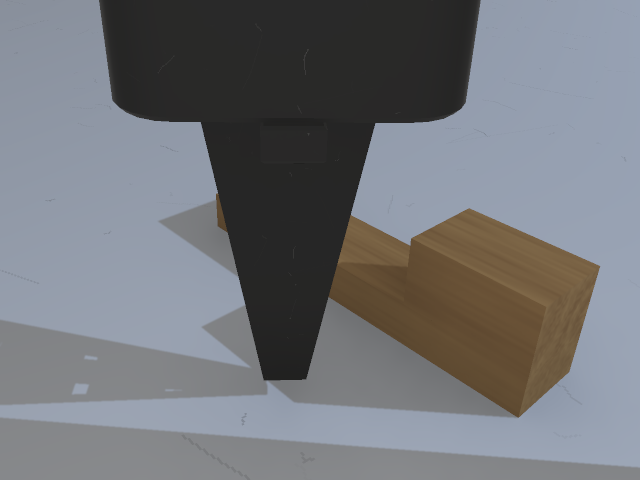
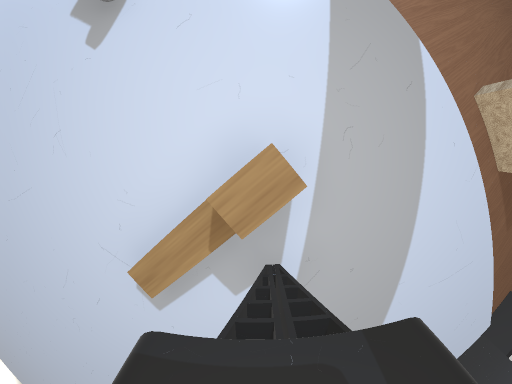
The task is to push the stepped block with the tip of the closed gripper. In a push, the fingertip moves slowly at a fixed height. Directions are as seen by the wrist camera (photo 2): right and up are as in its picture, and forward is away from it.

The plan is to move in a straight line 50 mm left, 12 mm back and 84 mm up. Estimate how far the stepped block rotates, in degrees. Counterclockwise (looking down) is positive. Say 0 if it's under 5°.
44
